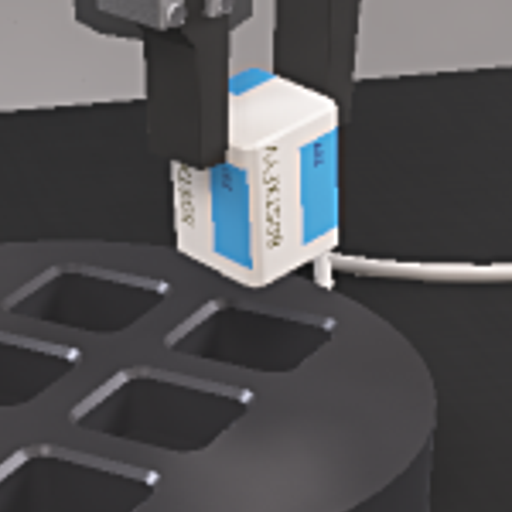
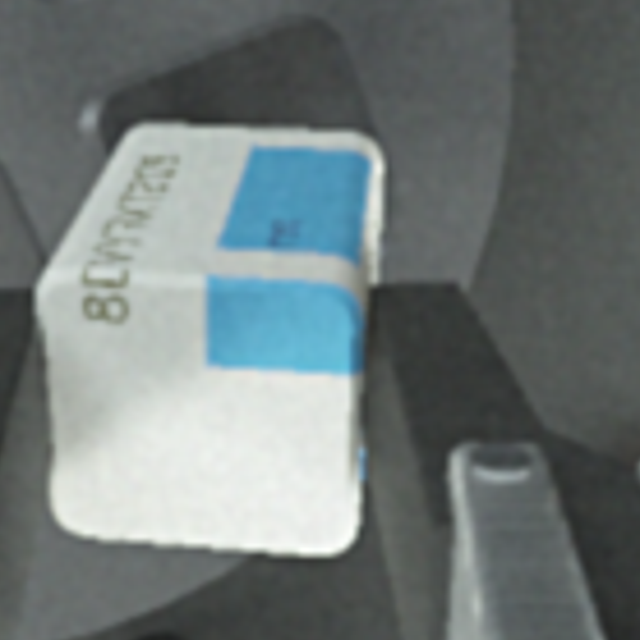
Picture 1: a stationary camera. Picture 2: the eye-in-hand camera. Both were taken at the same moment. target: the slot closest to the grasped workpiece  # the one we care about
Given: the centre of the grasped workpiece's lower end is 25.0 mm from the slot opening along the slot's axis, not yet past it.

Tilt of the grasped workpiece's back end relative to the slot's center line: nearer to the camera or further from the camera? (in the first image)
Nearer

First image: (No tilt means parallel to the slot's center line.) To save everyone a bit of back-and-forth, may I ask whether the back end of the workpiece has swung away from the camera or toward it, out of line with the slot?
Toward

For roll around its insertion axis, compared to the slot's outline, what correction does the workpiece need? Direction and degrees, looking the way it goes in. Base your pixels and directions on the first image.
Counterclockwise 20°

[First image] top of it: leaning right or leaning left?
left

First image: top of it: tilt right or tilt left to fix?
right
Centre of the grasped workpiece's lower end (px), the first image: (257, 246)
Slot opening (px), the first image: (251, 334)
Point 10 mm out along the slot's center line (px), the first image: (253, 299)
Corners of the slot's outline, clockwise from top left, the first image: (163, 344), (222, 298), (338, 323), (282, 372)
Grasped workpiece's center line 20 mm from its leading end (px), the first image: (254, 179)
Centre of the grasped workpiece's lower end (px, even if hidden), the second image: (250, 244)
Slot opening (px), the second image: (244, 173)
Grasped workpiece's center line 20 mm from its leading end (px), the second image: (227, 320)
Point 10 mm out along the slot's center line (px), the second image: (247, 197)
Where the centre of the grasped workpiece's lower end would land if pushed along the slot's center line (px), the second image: (244, 179)
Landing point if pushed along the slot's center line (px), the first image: (254, 335)

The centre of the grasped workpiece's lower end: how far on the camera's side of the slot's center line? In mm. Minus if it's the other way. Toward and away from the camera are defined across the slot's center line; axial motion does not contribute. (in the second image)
-0.9
